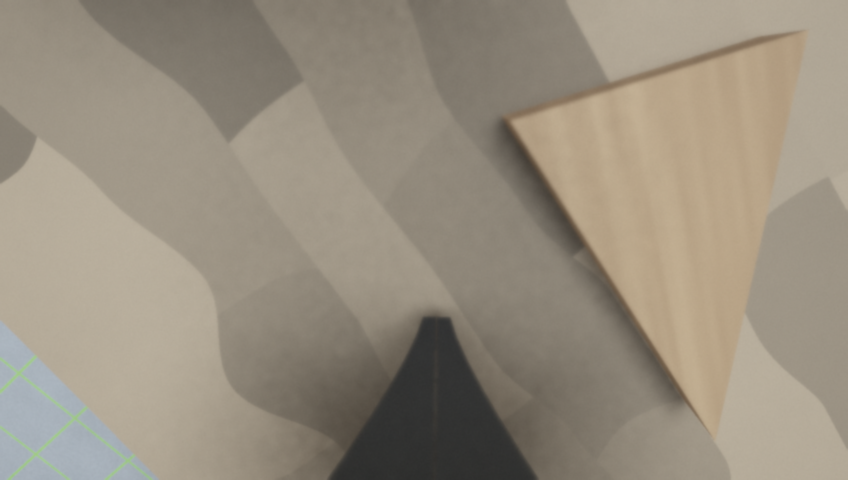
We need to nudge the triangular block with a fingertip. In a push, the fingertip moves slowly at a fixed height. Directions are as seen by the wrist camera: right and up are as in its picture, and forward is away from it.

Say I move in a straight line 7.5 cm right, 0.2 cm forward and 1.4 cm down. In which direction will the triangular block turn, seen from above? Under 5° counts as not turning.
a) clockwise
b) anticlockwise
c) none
b
